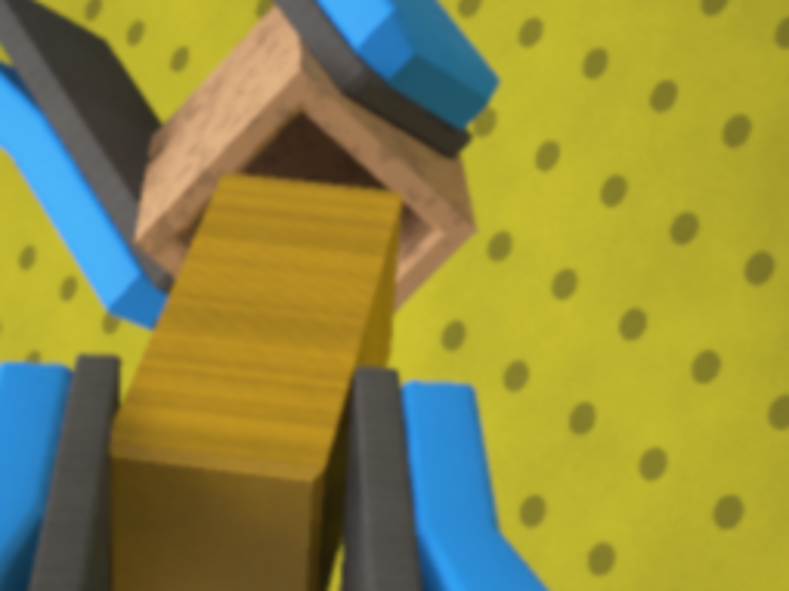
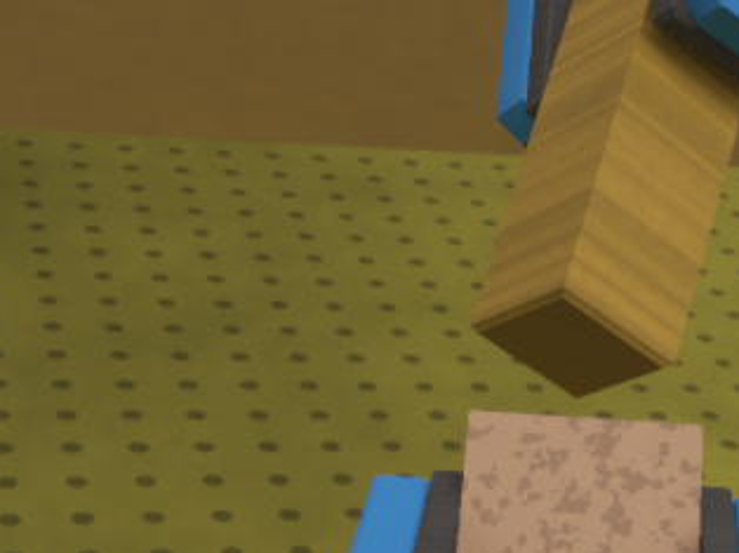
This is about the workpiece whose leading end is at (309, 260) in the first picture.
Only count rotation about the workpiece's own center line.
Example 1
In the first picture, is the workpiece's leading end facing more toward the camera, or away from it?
away

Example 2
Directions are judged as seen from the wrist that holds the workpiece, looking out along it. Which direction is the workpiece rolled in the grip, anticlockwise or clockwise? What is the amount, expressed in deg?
1 degree anticlockwise

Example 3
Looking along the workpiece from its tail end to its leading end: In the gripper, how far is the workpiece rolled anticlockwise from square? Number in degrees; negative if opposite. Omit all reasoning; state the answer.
1
